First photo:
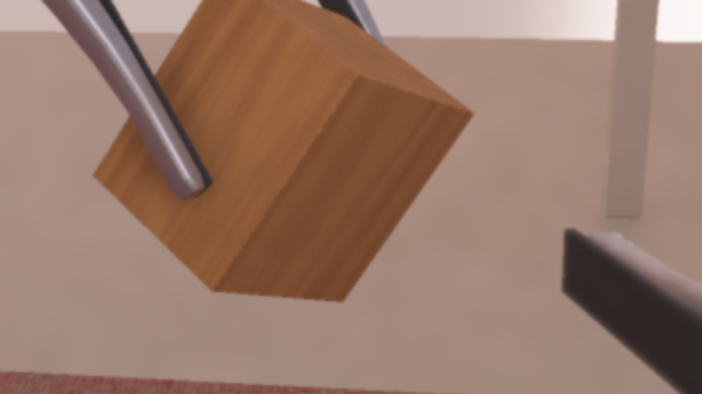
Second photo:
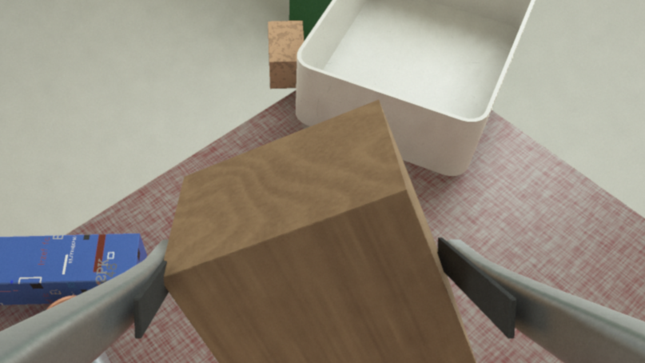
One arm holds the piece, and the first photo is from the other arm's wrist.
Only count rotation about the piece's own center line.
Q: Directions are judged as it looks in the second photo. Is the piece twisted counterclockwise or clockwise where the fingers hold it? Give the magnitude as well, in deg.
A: 24.0° counterclockwise
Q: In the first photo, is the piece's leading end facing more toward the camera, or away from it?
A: Toward
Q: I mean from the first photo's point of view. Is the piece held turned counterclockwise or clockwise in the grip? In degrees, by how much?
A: 24.0° clockwise
